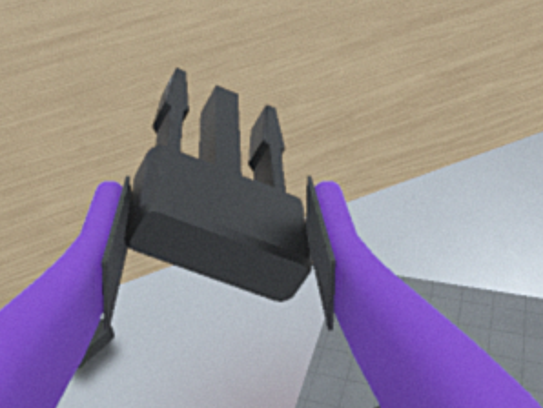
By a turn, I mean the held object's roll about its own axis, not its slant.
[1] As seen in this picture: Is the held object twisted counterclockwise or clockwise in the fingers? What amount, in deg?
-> Clockwise, 25.5°
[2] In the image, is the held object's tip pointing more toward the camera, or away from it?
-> Away
